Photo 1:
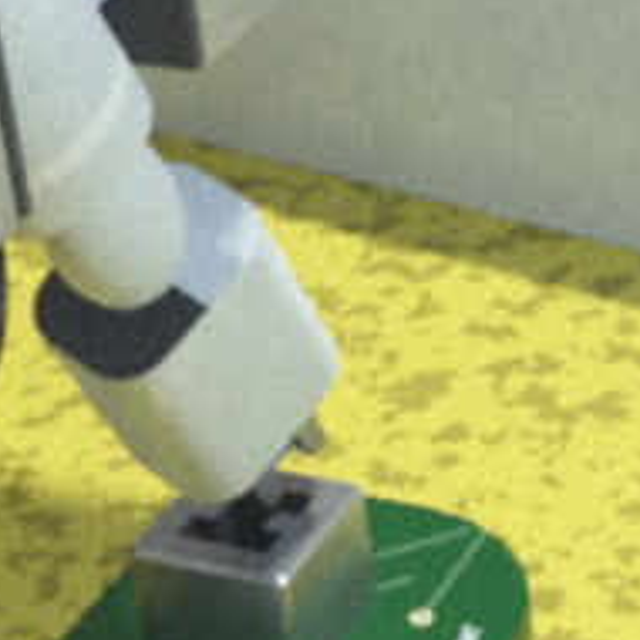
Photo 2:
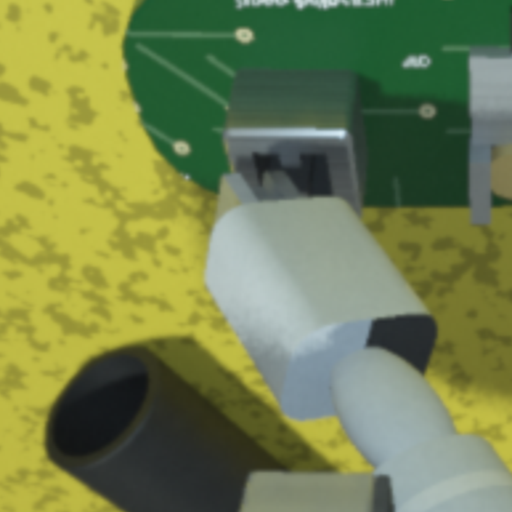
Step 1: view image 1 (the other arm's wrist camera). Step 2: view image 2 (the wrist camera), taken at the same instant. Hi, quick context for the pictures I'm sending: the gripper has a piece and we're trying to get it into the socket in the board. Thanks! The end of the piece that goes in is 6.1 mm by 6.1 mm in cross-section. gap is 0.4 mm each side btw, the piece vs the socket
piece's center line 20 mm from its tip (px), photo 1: x=168, y=304
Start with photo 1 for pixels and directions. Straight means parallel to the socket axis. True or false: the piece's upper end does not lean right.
true
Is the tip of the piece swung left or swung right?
It's swung right.
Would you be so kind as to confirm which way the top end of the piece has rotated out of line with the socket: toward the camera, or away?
Toward
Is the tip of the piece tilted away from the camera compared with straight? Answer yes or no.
yes
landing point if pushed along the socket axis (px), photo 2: x=250, y=182
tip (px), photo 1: x=267, y=452
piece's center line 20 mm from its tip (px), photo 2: x=339, y=334
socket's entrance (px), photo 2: x=294, y=180
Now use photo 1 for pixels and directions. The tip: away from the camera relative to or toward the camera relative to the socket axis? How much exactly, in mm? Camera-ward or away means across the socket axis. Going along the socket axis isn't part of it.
away, 3.7 mm
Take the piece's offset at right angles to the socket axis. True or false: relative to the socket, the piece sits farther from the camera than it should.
True
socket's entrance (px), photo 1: x=245, y=515
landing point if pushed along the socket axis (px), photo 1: x=271, y=479
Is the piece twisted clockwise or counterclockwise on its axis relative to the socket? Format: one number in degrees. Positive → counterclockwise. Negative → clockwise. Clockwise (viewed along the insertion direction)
-20
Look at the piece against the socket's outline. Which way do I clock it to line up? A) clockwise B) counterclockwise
B
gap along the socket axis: 2.1 mm
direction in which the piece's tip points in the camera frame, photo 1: [0.31, 0.56, 0.77]
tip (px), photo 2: x=247, y=198
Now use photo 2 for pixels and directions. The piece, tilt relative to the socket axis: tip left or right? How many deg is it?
left, 28 degrees
